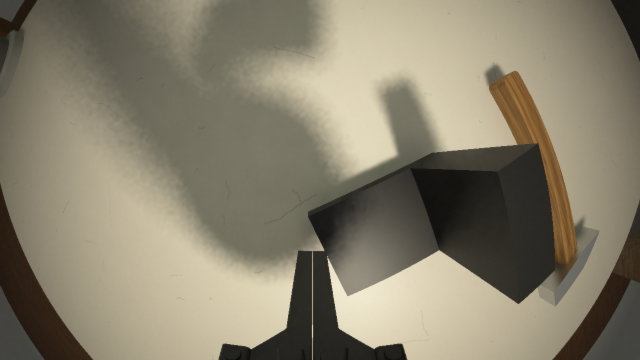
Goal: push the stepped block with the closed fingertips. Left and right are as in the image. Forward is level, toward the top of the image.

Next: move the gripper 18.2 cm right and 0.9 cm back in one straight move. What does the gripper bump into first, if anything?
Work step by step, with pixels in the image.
Path of the gripper's tip: (312, 264) to (576, 240)
Height above the table: 3.0 cm to 3.0 cm
After 5.8 cm, a finger hits the stepped block at (457, 249).
Answer: The stepped block

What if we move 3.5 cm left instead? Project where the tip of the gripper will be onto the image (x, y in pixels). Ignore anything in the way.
(228, 261)

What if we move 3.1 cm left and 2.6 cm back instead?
(243, 315)
